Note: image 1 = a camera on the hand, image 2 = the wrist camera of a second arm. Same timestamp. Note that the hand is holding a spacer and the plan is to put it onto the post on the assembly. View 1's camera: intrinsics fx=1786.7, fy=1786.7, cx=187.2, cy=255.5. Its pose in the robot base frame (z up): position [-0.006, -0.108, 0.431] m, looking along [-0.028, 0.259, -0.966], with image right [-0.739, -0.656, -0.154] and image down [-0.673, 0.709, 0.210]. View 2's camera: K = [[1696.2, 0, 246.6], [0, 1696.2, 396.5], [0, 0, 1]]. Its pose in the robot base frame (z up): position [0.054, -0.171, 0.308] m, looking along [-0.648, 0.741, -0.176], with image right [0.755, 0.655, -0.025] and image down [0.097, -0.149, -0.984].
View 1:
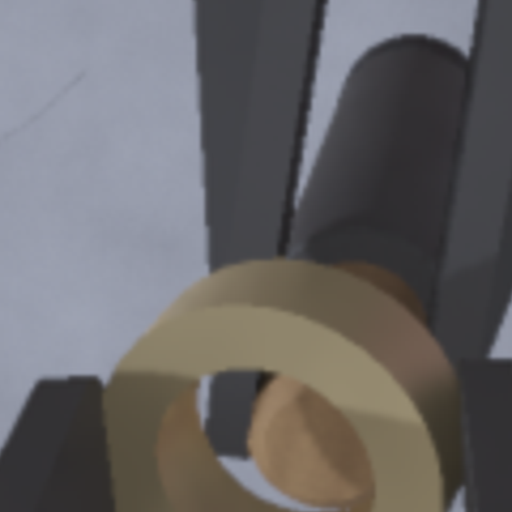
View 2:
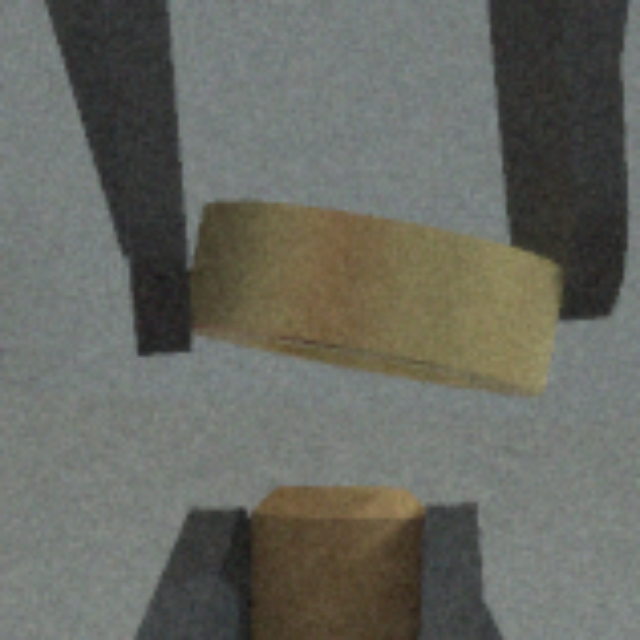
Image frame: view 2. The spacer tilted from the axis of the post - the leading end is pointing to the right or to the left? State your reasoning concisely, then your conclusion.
Leading end at [360, 363]
10 mm back along its center line: [383, 238]
If it were straight, that would be at [361, 236]
The difference has a component of 21.9 px to the right
At about 12.73 px/mm, that's 21.9 / 12.73 = 1.7 mm
Its rear end leans asin(1.7 / 10) = 10° that way, so its leading end points to the left
So: left

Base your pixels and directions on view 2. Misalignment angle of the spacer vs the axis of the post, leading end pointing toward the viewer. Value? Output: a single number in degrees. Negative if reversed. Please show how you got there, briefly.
If it were straight, the spacer would be seen about 91° from end-on
It's seen about 93° from end-on
Its rear end leans 93 - 91 = 2° away from the viewer, so its leading end points toward the viewer
So: +2

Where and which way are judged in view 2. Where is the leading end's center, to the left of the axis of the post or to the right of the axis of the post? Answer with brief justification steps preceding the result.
Leading end at [360, 363], post at [341, 489]
Gap along the axis ≈ 10.4 mm
Pushed straight on, it lands at [358, 495]
Its miss has a component of 16.6 px to the right
Scale that way ≈ 12.33 px/mm
Offset = 16.6 / 12.33 = 1.3 mm
So: right

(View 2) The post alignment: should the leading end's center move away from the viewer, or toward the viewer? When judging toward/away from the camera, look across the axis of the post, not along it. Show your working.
View 2: leading end at [360, 363], post at [341, 489]
View 1: leading end at [300, 417], post at [324, 448]
Let g be the gap along the axis, d the offset away from view 2's camera, and s the offset to the right in view 2
s ≈ 1.3 mm
In view 2 it looks 9.9 mm out along the axis: 1.0 g + 0.06 d = 9.9
In view 1 it looks -2.0 mm out along the axis: 0.48 g + 0.87 d + 0.13 s = -2.0
Solving: g = 10.4 mm, d = -8.2 mm
So: away
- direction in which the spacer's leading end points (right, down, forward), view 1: [0.36, -0.38, 0.85]
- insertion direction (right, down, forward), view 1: [0.19, -0.37, 0.91]
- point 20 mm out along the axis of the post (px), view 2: [345, 250]
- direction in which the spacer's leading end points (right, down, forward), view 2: [-0.19, 0.98, -0.02]
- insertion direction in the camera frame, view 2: [-0.01, 1.00, 0.01]
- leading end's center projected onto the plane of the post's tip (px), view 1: [316, 364]
